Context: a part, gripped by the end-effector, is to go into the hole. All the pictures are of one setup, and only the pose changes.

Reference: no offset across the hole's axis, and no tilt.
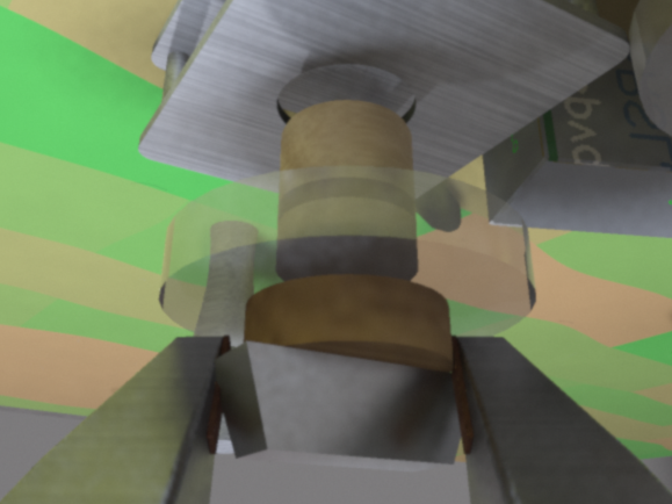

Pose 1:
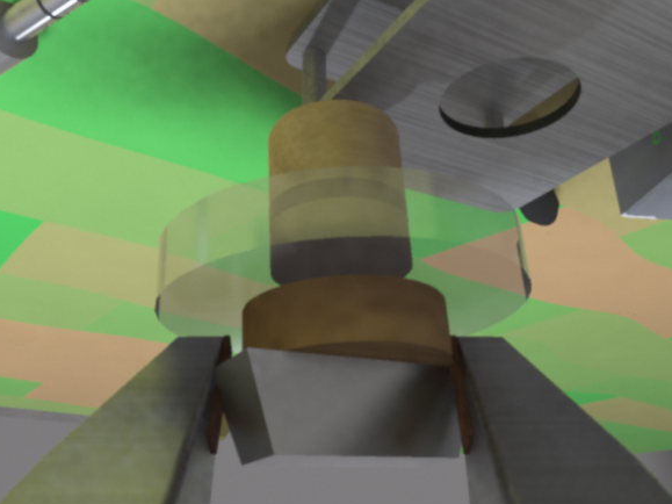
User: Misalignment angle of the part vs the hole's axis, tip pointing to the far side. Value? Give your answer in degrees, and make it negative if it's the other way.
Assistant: -1
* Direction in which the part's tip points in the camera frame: [-0.06, -0.90, 0.43]

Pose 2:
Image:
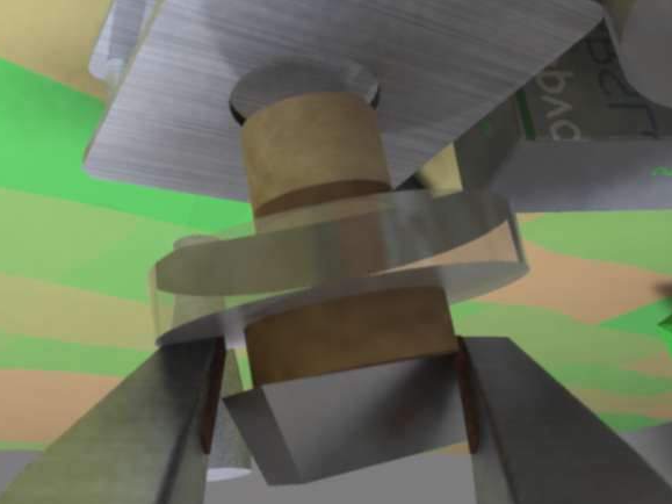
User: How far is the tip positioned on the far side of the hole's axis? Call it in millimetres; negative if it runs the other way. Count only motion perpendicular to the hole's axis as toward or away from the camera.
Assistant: +2
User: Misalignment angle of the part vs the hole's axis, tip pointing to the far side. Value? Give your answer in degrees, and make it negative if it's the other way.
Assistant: -11
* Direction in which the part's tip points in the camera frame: [-0.19, -0.95, 0.26]

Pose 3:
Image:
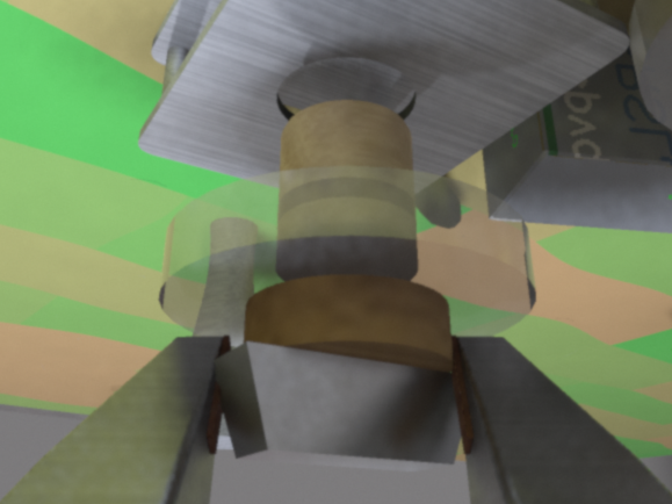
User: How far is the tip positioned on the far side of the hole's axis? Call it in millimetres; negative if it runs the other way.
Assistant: 0
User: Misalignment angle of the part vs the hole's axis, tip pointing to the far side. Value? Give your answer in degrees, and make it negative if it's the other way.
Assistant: 0
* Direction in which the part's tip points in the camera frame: [0.00, -0.90, 0.44]

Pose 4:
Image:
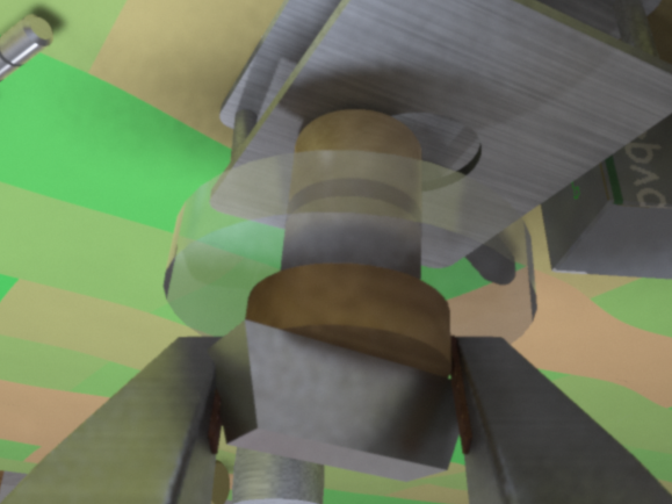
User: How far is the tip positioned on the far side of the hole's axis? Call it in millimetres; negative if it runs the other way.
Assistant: -4
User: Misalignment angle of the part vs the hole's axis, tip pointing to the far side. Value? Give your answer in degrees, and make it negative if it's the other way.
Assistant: +1
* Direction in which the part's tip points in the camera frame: [0.06, -0.84, 0.54]

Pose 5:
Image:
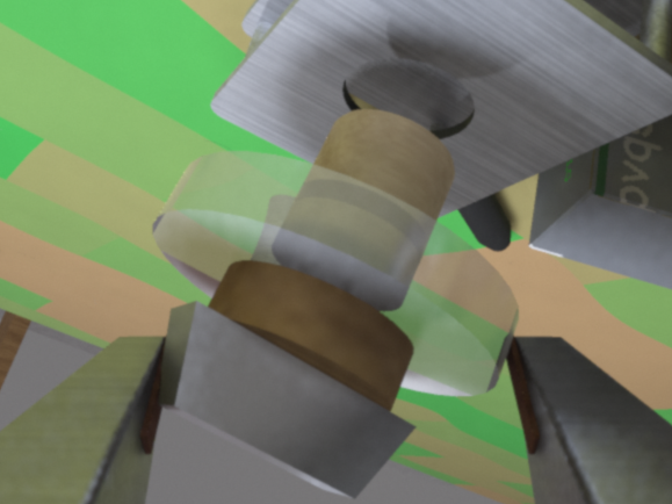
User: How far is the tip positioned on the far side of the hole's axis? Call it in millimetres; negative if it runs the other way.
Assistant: -4
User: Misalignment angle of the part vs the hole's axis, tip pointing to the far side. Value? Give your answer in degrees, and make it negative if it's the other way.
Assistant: -1
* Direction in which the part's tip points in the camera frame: [0.40, -0.83, 0.40]

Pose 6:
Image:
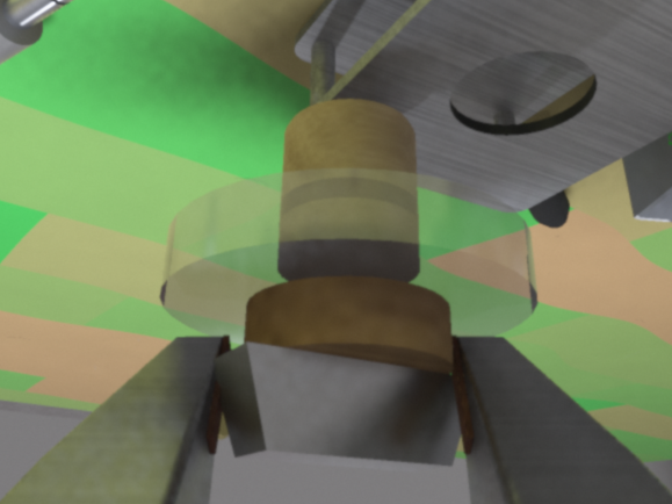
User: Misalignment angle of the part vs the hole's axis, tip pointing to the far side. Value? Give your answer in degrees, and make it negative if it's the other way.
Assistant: -1
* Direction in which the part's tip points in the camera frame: [0.01, -0.91, 0.43]

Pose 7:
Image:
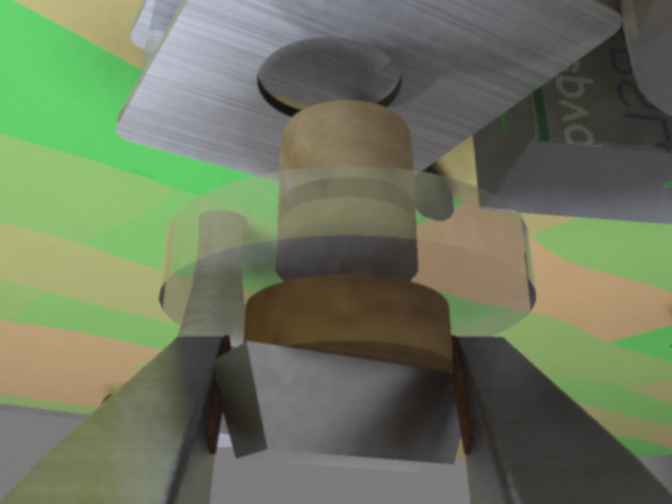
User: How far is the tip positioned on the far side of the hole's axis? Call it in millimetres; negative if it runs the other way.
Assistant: +6
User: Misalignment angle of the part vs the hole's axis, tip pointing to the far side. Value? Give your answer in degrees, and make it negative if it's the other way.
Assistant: 0
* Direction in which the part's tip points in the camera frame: [0.00, -0.90, 0.44]
